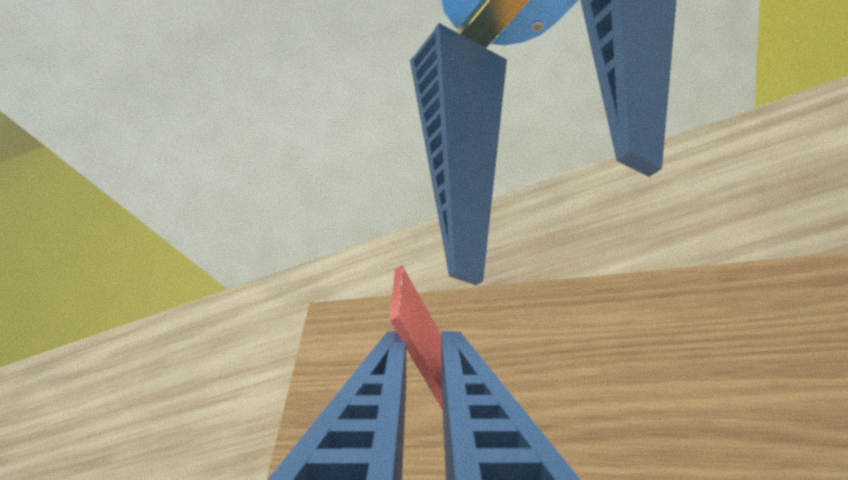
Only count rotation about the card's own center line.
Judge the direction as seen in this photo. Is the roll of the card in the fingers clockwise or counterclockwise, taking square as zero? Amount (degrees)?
27.5° counterclockwise
